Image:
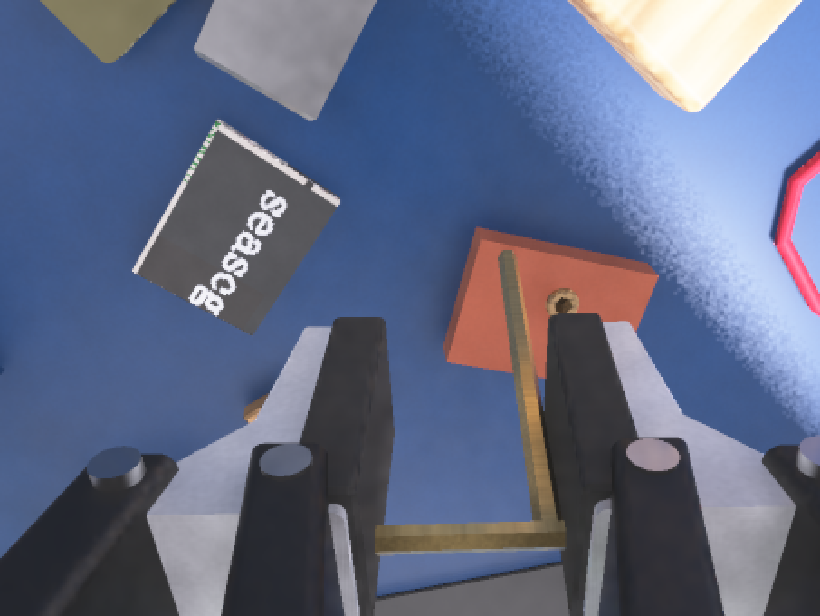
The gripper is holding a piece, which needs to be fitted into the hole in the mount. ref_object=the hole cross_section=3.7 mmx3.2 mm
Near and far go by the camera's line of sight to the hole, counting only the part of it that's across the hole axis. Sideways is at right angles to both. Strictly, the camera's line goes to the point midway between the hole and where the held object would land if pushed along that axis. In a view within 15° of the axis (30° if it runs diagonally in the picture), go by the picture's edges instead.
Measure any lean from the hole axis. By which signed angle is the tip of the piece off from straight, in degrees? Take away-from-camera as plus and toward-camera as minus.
-2°
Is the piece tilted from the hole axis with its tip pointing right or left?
Right
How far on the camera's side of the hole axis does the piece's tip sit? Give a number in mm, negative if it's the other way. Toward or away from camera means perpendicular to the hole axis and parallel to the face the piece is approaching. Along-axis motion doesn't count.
18
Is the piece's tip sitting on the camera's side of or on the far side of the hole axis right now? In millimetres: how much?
18 mm to the camera's side
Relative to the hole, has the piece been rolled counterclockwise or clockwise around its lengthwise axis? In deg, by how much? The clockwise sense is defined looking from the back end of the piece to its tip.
Hard to tell from this view: probably between 9° clockwise and 21° counterclockwise. A closer look or another angle would help.
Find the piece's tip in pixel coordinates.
(507, 257)
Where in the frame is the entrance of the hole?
(563, 305)
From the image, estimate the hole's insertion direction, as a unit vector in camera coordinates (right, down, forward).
[-0.13, -0.53, 0.84]
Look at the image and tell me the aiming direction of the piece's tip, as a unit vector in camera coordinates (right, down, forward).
[-0.02, -0.60, 0.80]
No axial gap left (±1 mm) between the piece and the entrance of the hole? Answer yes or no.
No
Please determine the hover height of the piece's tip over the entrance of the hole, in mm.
9
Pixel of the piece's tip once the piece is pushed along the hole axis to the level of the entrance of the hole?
(498, 238)
